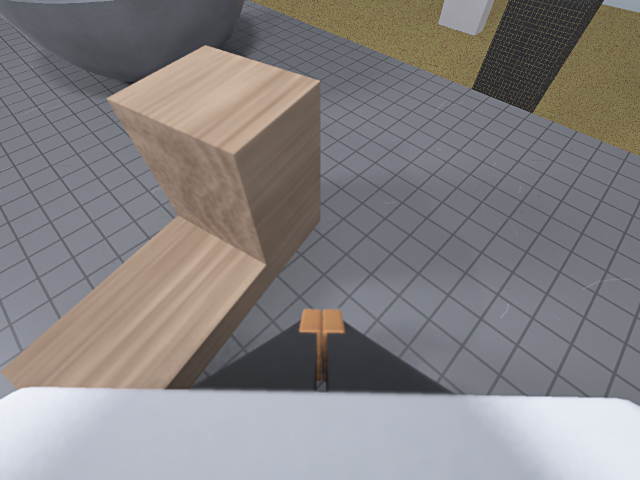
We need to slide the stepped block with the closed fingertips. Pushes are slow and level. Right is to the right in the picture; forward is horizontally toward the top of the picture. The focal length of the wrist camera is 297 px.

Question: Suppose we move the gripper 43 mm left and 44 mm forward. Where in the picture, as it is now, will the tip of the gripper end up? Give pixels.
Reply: [229, 237]

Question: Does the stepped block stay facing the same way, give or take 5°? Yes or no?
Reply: Yes
